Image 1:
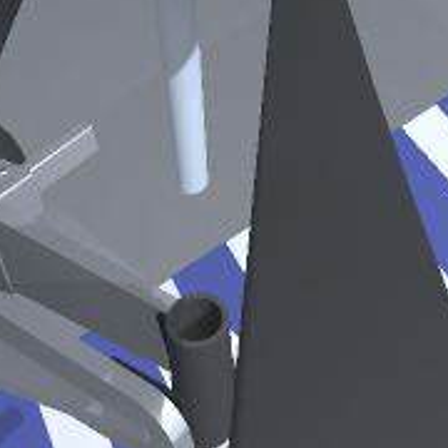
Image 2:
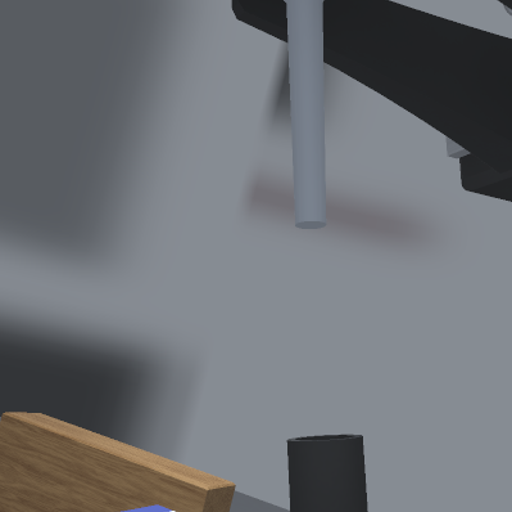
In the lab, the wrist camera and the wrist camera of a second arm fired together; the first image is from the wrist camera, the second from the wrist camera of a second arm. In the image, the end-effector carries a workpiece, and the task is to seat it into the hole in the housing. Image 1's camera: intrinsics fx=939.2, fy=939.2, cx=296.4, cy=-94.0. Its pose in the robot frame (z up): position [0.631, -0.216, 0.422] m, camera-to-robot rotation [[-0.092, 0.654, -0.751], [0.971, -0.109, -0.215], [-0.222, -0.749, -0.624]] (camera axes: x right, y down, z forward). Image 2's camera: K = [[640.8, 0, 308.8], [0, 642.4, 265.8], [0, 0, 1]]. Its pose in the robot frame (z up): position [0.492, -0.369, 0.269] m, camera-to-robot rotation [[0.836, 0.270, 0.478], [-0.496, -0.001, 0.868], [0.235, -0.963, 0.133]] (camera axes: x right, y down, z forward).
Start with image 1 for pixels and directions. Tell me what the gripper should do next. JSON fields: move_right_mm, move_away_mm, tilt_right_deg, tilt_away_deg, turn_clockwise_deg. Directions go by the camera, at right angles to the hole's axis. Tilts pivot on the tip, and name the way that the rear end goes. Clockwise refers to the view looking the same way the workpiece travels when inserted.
{"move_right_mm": -1.0, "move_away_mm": 0.6, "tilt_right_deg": 1, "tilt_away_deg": 2, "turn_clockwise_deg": 0}
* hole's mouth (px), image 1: [197, 319]
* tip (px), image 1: [192, 181]
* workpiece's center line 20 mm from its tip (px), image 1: [183, 92]
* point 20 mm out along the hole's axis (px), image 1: [191, 244]
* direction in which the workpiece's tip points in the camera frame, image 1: [0.01, 0.87, 0.50]
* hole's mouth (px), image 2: [324, 437]
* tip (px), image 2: [310, 225]
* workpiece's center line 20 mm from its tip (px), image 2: [307, 117]
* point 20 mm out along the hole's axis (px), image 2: [317, 313]
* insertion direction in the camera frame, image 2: [0.05, 0.98, -0.19]
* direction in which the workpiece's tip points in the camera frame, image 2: [0.03, 0.98, -0.20]
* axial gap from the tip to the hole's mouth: 35.5 mm
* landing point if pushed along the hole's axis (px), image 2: [322, 437]
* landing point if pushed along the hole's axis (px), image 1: [202, 321]
